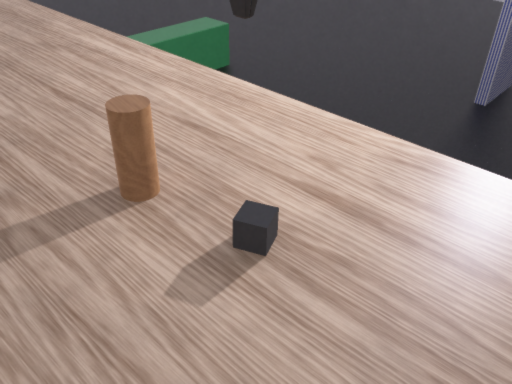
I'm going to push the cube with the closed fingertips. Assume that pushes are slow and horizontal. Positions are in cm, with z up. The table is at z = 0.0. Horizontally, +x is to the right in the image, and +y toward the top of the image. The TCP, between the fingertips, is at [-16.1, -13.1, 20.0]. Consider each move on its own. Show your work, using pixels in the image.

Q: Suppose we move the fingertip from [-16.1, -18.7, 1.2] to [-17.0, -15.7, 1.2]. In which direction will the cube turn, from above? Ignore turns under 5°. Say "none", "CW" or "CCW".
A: Center of mass: [255, 227]
Path: [241, 253] to [233, 232]
Looking along the push, its line passes 2.1 cm left of the center of mass.
Pushing on the left turns it clockwise.
Answer: CW

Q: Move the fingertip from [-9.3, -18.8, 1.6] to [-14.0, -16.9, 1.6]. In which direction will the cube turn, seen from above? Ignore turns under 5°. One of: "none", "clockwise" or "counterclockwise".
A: Center of mass: [255, 227]
Path: [318, 251] to [264, 237]
Looking along the push, its line passes 1.0 cm left of the center of mass.
Pushing on the left turns it clockwise.
Answer: clockwise
